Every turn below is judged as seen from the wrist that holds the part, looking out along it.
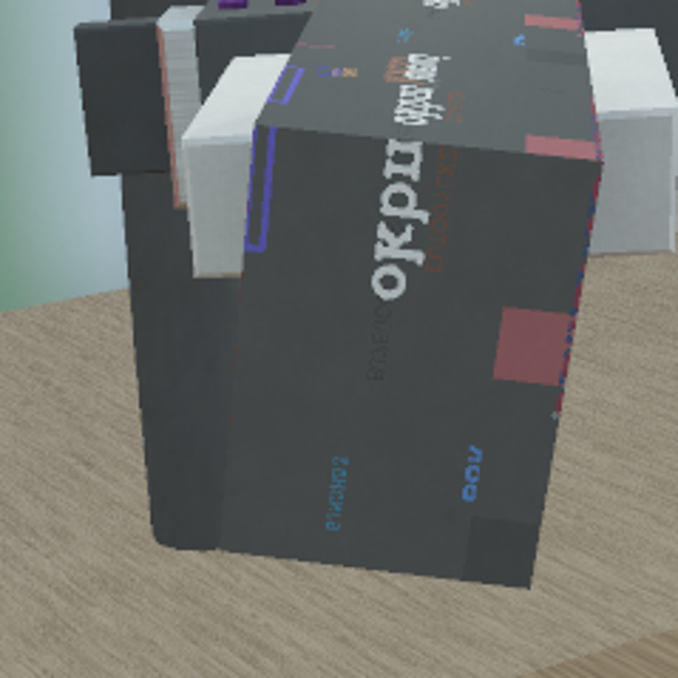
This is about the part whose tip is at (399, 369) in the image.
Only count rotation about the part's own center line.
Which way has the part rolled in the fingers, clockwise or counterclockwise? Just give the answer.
Counterclockwise
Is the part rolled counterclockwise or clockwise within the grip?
Counterclockwise
